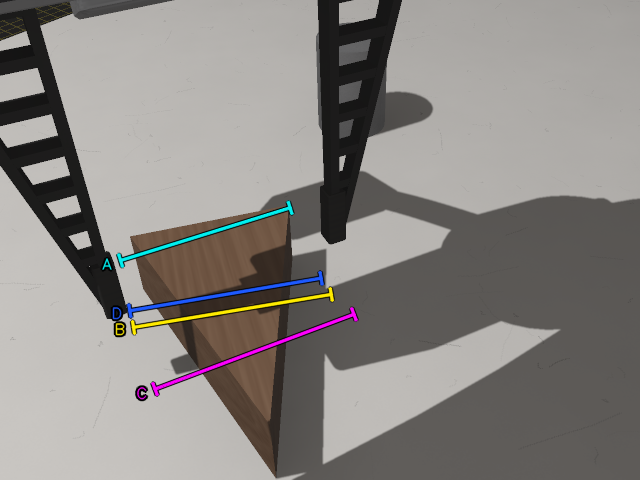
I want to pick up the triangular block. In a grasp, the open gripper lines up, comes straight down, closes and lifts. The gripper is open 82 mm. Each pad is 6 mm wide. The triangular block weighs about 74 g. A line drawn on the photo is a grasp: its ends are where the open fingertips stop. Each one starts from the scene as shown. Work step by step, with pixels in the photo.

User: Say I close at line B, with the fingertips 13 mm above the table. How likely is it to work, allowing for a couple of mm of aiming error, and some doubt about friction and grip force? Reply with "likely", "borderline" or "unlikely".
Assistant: Open fingertips: (133, 327) and (331, 294)
Way in: clear.
The fingers overlap it by 18 mm from their tips.
Width at the pads: 47 mm
Once gripped, the pads press on it about 15° from head-on.
Weight: about 74 g
Center of mass: (231, 303), 2 mm horizontally from the middle of where it's gripped
The pads can hold that.
Answer: likely

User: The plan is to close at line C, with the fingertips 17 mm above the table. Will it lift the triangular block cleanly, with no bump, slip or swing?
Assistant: Open fingertips: (155, 389) and (353, 314)
Way in: clear.
The fingers overlap it by 15 mm from their tips.
Width at the pads: 29 mm
Once gripped, the pads press on it about 15° from head-on.
Weight: about 74 g
Center of mass: (231, 303), 30 mm horizontally from the middle of where it's gripped
The pads can hold that.
Answer: Yes
